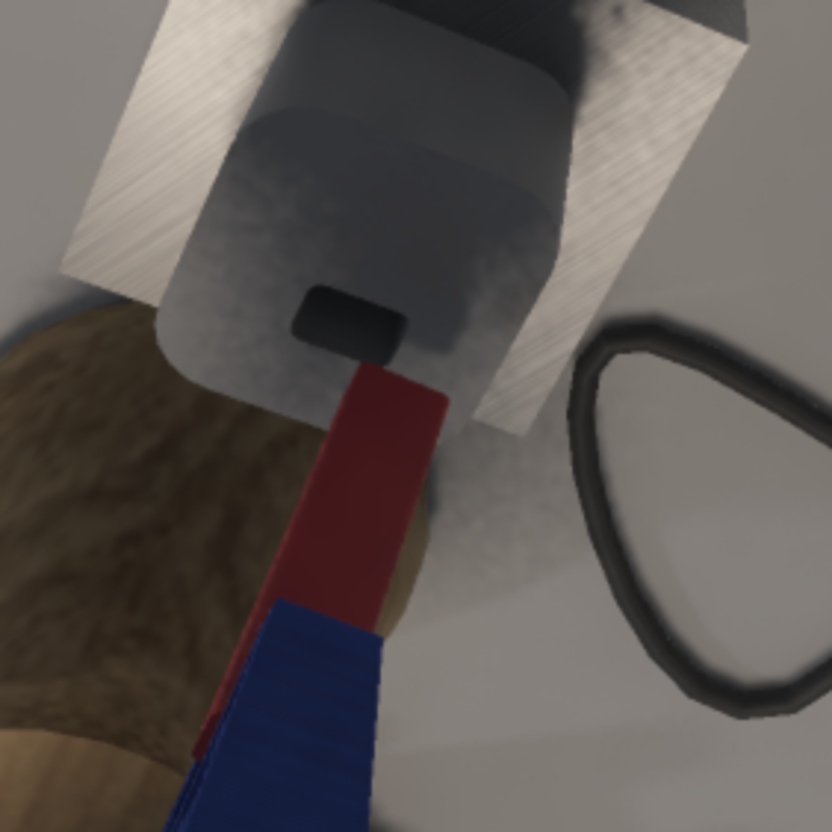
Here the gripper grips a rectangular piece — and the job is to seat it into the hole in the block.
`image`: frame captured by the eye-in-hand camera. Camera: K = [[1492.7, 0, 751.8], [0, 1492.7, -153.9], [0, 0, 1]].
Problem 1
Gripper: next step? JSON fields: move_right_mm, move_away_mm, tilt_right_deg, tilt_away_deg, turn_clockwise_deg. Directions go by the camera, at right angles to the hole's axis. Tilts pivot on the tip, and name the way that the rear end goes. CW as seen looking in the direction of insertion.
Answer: {"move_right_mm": -6.3, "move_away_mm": -0.7, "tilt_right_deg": 5, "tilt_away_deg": -2, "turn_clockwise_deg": 0}
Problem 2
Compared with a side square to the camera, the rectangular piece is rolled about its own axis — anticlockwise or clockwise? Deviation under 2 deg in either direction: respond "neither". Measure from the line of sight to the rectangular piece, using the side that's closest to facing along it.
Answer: Clockwise
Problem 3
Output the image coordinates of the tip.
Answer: [396, 400]
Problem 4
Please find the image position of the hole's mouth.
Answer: [349, 326]
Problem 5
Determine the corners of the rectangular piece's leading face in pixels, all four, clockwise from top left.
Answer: [362, 358], [453, 397], [429, 440], [339, 402]
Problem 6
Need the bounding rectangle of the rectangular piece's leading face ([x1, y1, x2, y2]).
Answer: [339, 358, 453, 440]
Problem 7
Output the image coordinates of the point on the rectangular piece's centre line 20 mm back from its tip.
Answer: [331, 570]
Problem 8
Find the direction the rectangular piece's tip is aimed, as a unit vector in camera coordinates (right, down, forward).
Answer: [0.05, -0.38, 0.92]
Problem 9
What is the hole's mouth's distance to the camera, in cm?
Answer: 16.4 cm
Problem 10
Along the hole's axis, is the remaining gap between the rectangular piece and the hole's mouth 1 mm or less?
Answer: No
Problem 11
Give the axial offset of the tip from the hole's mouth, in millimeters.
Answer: 7.8 mm
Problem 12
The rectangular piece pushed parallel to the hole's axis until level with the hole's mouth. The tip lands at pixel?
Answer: [409, 345]
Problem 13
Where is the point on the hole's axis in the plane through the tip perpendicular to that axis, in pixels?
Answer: [333, 381]
